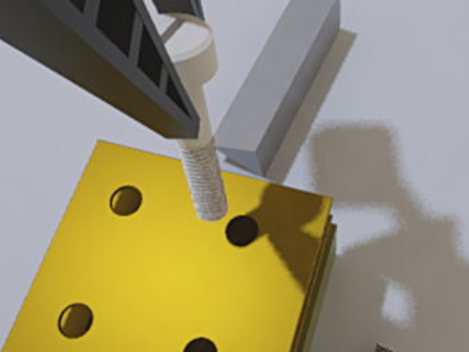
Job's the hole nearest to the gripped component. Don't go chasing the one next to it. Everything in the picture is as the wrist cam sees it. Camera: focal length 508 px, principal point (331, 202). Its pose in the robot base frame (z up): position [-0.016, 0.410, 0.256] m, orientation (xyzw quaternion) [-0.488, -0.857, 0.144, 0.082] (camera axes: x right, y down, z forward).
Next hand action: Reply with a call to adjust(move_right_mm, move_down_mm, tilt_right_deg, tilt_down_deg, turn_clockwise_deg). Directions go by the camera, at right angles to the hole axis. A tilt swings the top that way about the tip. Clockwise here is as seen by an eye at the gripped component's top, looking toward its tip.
adjust(6.1, 1.5, -1, 21, 0)
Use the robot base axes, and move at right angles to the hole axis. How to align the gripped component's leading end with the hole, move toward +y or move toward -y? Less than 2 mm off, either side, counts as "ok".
+y
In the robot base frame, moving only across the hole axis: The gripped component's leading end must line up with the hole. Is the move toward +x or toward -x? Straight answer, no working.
-x
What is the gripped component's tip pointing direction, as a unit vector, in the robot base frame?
[0.32, 0.17, -0.93]
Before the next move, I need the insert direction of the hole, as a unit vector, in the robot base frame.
[0.00, 0.00, -1.00]
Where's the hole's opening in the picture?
(241, 230)
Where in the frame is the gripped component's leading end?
(212, 210)
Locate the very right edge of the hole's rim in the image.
(258, 230)
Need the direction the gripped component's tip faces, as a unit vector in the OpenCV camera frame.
[-0.02, 0.65, 0.76]
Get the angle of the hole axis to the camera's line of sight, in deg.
19
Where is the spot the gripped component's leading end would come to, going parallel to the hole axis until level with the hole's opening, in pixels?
(224, 226)
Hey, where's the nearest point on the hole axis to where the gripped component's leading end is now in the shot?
(232, 214)
